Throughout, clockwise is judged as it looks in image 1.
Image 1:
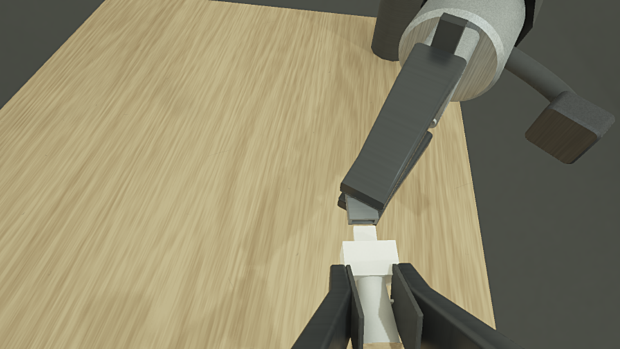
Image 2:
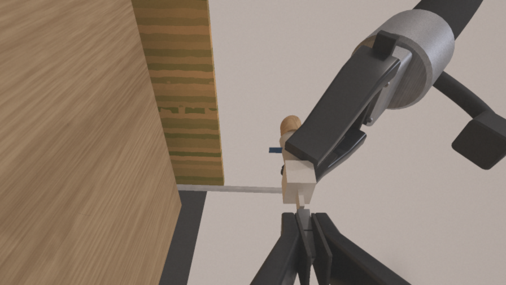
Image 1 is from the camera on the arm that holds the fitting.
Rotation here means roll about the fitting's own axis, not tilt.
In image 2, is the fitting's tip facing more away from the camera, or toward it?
toward

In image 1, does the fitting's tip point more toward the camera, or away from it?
away
